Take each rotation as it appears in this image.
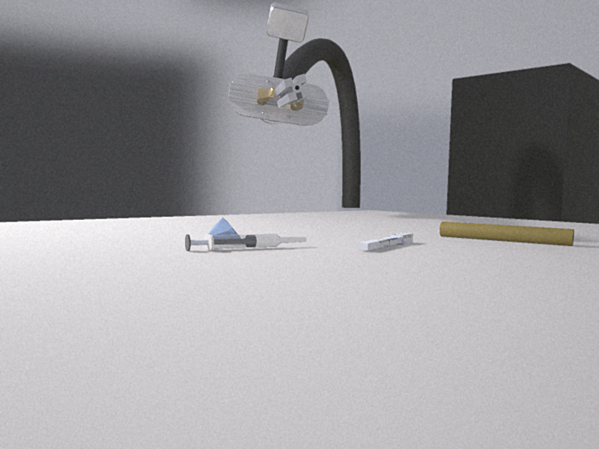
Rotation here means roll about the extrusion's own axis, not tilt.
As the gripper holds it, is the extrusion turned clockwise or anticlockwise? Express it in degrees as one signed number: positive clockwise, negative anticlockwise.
-25

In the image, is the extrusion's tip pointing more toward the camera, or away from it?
toward

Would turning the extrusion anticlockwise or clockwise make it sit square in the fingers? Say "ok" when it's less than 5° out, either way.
clockwise
